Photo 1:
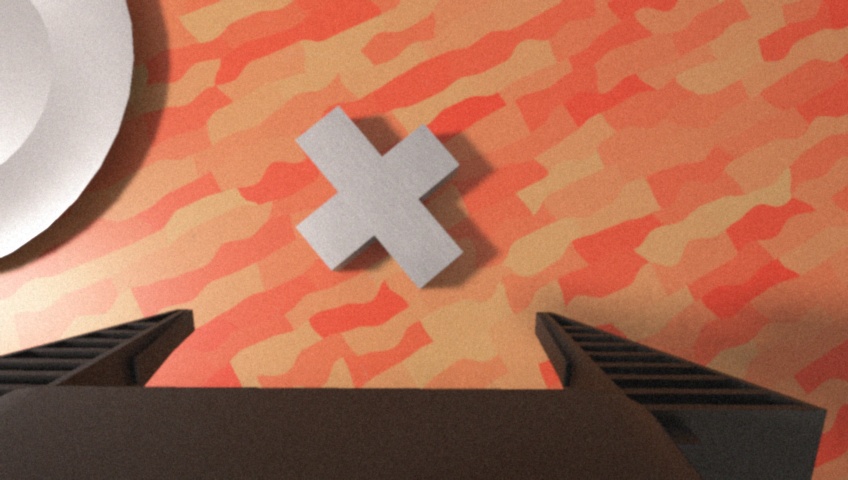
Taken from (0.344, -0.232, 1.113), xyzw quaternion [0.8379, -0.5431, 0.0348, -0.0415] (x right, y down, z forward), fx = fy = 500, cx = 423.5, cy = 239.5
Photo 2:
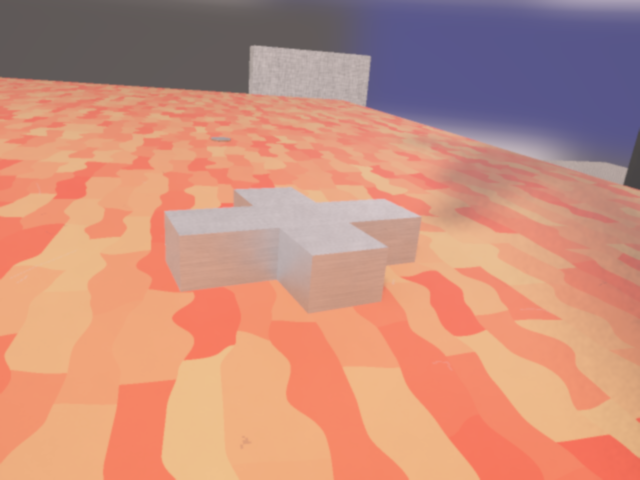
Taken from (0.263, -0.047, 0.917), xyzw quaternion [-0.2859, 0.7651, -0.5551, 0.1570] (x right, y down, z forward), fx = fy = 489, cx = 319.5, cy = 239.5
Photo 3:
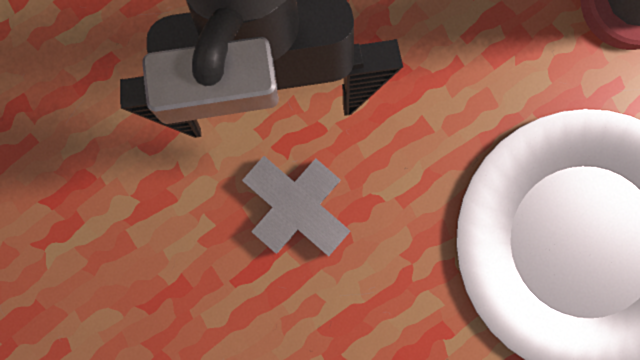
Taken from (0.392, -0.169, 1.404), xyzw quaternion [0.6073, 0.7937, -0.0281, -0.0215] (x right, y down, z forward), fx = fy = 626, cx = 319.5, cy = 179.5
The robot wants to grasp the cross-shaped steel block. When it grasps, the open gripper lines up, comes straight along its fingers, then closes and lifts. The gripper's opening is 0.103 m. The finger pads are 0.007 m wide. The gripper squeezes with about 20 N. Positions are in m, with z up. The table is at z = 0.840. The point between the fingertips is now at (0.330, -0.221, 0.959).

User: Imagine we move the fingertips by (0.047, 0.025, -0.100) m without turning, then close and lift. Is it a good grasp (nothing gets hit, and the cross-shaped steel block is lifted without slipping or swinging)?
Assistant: No

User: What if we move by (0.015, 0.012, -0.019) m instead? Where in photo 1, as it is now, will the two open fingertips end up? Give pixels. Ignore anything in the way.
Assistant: (207, 263) and (506, 265)

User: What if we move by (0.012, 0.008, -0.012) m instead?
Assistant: (205, 276) and (518, 278)

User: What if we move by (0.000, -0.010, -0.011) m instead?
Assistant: (237, 330) and (555, 333)

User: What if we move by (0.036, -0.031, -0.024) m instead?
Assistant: (348, 259) and (637, 261)

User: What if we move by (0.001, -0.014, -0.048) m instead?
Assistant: (280, 324) and (540, 326)

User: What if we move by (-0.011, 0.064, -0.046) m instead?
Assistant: (87, 272) and (349, 274)

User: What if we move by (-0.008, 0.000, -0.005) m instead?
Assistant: (189, 343) and (521, 345)
